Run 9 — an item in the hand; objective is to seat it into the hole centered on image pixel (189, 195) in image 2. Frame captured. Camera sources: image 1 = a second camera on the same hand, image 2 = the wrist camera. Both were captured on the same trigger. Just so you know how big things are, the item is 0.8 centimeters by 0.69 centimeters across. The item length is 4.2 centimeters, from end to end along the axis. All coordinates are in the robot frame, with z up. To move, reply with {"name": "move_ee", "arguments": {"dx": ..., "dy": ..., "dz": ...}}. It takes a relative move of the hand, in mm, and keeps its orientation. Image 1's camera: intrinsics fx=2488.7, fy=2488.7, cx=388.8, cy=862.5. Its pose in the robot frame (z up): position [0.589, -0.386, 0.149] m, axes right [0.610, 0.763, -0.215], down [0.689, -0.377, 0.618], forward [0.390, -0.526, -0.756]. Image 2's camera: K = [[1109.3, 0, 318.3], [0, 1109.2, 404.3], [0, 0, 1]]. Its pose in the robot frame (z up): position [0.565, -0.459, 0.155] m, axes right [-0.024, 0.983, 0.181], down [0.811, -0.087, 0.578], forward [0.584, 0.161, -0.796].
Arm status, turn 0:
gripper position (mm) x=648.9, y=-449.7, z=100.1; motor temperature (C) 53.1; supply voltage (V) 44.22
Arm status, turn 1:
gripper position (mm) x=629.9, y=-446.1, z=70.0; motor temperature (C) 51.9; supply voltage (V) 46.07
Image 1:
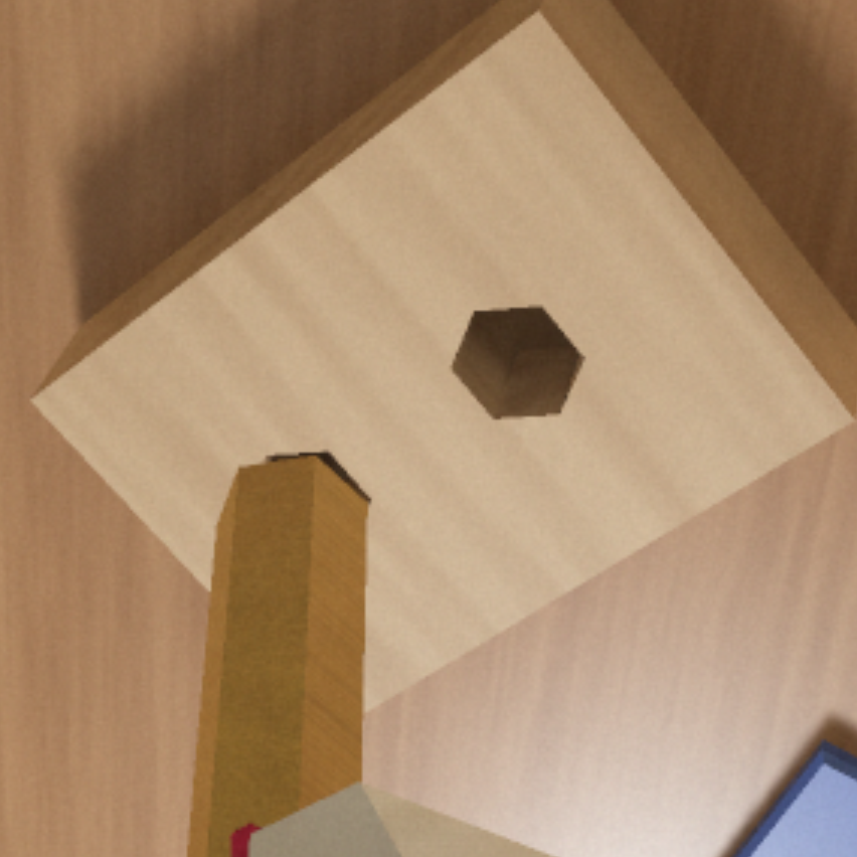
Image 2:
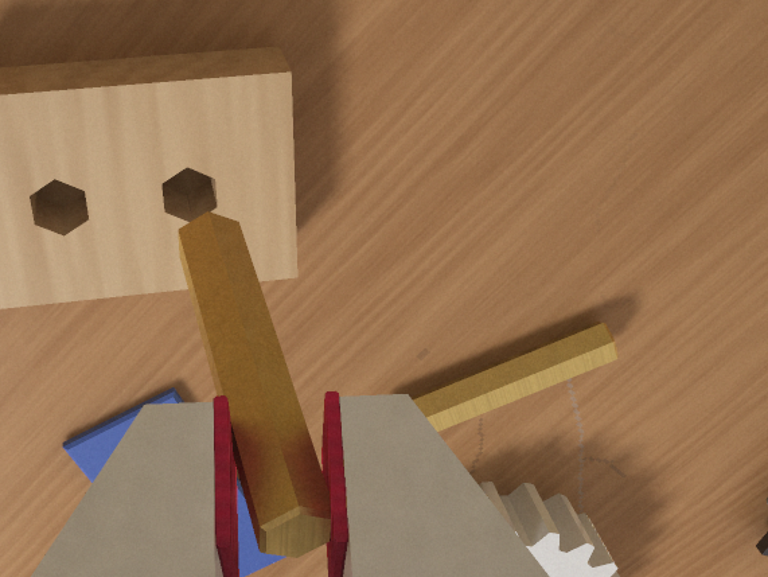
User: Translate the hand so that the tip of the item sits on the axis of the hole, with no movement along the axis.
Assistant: {"name": "move_ee", "arguments": {"dx": 9.7, "dy": 0.3, "dz": 0.0}}
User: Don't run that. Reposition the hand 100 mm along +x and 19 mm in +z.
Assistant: {"name": "move_ee", "arguments": {"dx": 100.0, "dy": 0.0, "dz": 19.0}}
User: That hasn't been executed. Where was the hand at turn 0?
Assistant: x=648.9, y=-449.7, z=100.1
